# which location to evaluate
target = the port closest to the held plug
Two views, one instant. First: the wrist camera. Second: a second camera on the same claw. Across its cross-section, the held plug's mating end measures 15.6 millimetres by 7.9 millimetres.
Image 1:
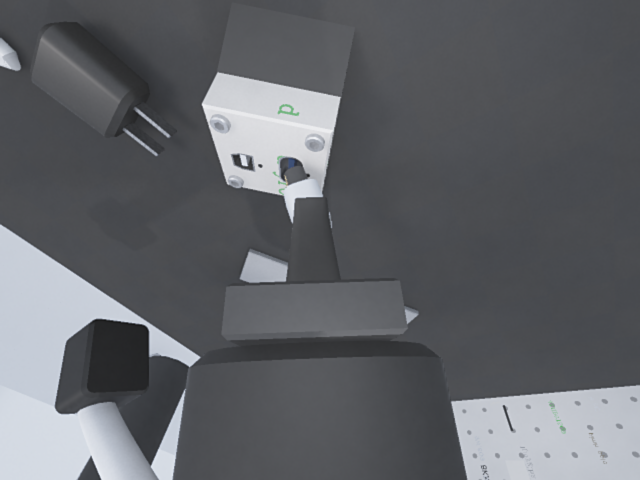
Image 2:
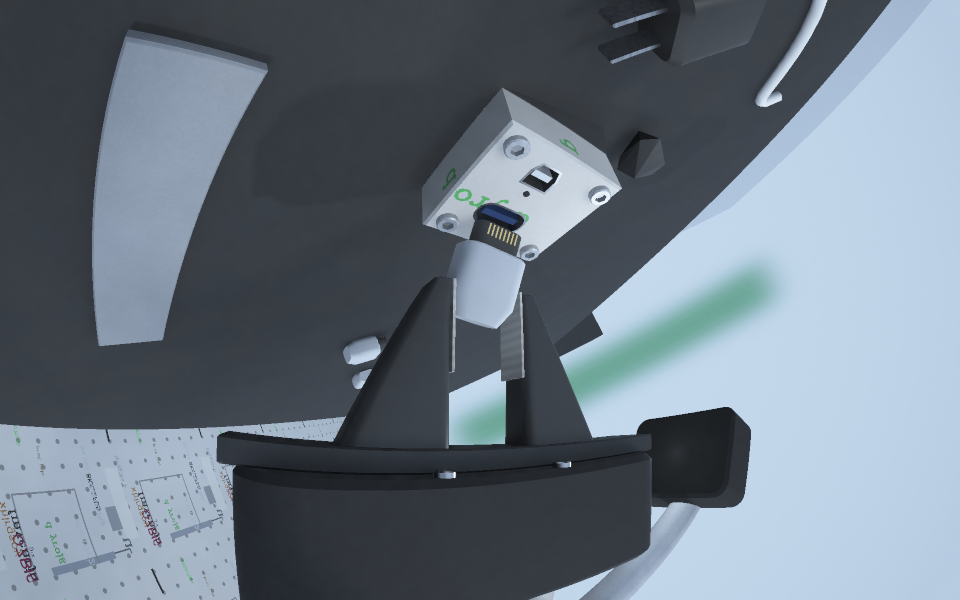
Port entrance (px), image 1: [290, 171]
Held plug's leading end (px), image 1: [294, 177]
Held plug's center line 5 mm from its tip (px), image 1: [298, 187]
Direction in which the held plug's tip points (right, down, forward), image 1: [-0.33, -0.90, 0.28]
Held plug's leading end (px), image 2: [498, 229]
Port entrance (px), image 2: [500, 218]
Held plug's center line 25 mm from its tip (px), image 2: [475, 308]
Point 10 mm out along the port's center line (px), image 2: [504, 244]
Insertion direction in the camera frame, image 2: [-0.11, -0.87, 0.49]
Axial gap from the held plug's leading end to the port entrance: 2.7 mm
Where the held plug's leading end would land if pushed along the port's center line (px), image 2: [497, 223]
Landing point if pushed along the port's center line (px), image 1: [296, 171]

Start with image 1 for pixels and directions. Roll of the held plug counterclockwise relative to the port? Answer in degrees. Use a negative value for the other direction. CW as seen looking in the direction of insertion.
5

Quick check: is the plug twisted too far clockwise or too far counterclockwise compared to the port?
counterclockwise

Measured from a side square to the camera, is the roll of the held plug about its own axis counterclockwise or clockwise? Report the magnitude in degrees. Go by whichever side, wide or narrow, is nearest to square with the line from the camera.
Clockwise, 7°

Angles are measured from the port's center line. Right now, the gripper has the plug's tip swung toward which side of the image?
Left

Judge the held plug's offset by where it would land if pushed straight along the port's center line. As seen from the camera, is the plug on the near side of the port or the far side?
near

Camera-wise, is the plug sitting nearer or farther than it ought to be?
nearer

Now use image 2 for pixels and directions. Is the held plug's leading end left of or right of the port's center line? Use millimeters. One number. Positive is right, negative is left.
-1.2

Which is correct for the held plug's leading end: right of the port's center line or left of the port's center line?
Left

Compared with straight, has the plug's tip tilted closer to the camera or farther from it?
Closer to the camera.

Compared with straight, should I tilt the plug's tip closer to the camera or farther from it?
Farther from the camera.
